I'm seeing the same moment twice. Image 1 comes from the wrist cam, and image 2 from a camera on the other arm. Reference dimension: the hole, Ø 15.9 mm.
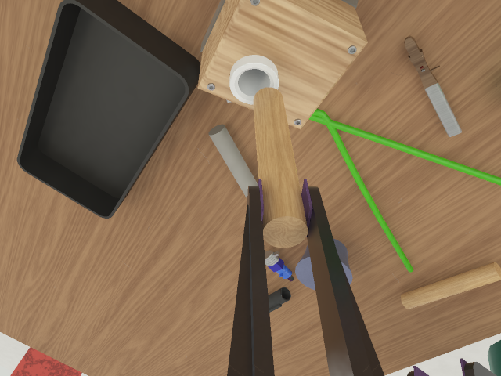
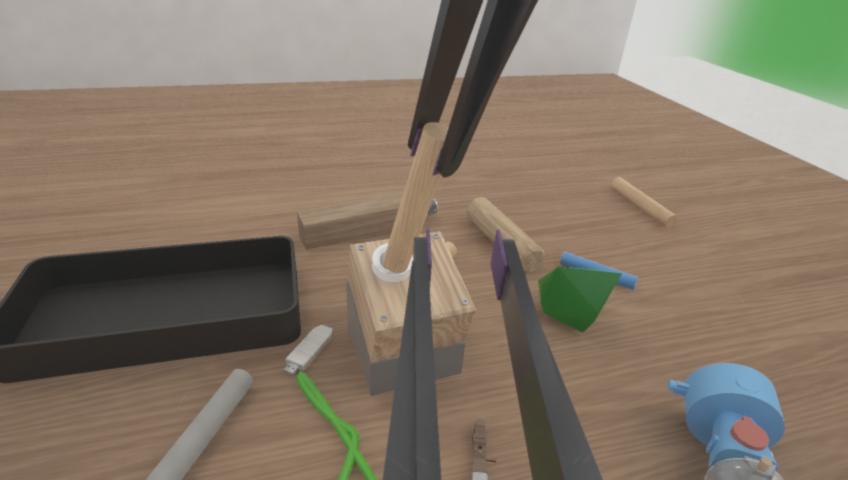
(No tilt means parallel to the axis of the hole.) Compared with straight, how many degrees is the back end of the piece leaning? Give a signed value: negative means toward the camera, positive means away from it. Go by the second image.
+6°
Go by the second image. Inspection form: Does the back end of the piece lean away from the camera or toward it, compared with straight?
The back end leans 6° away from the camera.
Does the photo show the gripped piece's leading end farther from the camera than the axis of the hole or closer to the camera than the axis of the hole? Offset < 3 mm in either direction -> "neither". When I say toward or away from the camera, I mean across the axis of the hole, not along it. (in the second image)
Closer
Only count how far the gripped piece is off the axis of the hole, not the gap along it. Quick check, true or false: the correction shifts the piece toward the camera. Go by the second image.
False
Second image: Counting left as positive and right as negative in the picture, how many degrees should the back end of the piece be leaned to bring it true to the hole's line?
6°
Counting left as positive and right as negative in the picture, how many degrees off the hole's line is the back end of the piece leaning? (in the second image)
-6°
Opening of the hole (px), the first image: (254, 85)
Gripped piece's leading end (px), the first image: (268, 101)
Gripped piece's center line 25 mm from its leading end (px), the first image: (271, 128)
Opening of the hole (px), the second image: (393, 258)
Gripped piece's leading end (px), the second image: (395, 263)
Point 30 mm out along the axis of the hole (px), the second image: (398, 223)
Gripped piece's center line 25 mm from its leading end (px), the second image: (406, 231)
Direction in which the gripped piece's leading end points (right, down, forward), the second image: [-0.26, 0.70, 0.66]
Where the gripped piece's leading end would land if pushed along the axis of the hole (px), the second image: (394, 269)
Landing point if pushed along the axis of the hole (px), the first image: (267, 93)
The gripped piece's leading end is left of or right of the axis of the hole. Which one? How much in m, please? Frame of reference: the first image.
0.0065 m right
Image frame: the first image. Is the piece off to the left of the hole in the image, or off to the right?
It's off to the right.
